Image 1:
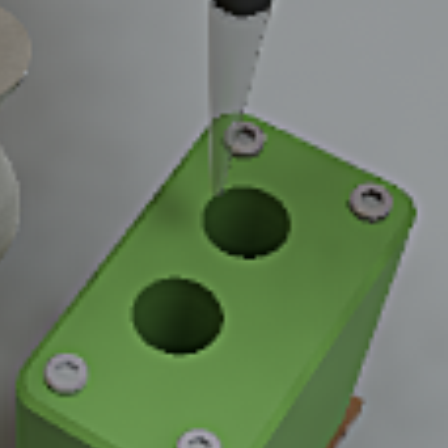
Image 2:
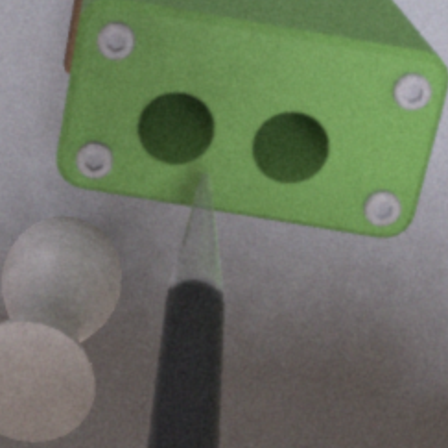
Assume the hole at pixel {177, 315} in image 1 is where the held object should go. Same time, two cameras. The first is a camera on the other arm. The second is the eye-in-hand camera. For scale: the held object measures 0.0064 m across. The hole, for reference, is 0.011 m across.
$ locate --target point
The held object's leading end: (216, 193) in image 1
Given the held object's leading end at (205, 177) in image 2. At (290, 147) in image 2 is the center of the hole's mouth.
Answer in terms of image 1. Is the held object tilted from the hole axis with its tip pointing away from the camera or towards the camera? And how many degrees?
6° towards
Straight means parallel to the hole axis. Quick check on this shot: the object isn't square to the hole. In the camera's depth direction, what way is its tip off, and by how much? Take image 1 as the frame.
Toward the camera, 6°
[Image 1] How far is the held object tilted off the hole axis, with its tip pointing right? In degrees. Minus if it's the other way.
2
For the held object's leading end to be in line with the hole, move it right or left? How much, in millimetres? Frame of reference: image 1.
2.1 mm left
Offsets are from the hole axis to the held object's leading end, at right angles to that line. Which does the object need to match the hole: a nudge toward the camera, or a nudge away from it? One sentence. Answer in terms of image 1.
It needs a nudge toward the camera.
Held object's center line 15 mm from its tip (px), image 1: (228, 103)
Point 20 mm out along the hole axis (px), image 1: (193, 220)
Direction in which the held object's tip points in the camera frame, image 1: [0.06, 0.63, 0.77]
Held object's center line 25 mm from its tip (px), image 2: (197, 276)
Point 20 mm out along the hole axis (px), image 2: (311, 209)
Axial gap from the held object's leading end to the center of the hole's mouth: 8.8 mm
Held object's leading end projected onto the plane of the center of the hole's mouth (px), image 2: (202, 151)
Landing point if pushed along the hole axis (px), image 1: (209, 235)
